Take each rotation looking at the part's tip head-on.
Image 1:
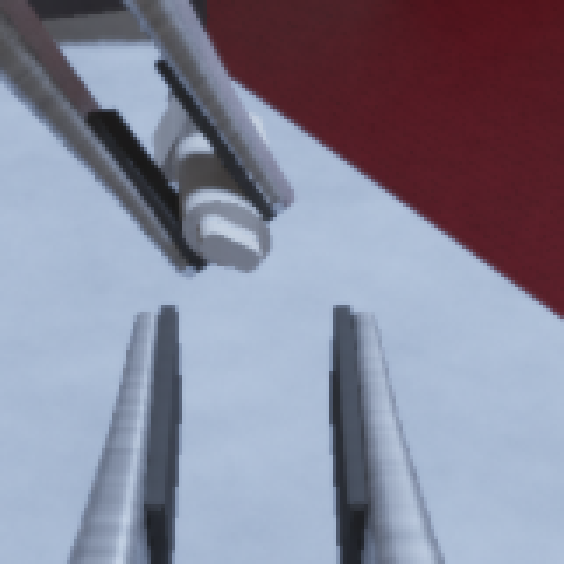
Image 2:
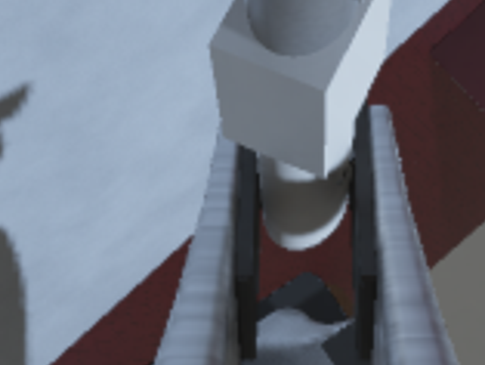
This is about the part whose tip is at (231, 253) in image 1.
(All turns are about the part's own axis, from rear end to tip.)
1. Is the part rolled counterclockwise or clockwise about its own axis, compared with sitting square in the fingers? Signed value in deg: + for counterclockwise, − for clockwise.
25
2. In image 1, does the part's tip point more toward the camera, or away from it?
toward
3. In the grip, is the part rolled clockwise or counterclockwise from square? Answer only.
counterclockwise
